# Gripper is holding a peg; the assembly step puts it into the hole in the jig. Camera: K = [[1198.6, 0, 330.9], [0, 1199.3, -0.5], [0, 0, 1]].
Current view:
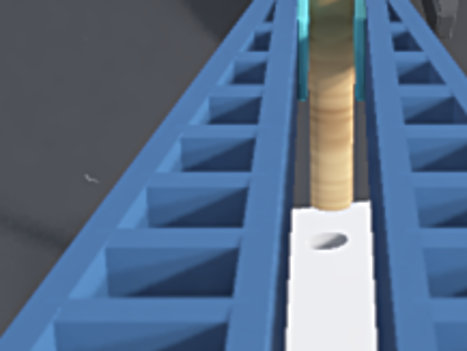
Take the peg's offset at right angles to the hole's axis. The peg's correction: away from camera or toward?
Away from the camera.
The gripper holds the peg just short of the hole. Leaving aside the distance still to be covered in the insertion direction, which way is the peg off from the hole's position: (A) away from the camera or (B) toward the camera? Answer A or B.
B
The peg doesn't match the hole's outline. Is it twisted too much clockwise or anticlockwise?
clockwise
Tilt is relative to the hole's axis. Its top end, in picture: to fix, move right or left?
right
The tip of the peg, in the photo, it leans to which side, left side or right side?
right
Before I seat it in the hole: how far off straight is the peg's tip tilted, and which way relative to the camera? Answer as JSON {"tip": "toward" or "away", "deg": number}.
{"tip": "toward", "deg": 2}
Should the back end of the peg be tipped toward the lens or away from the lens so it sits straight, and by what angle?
Toward the lens, 2°
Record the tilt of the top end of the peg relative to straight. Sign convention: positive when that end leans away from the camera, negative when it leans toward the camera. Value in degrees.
2°
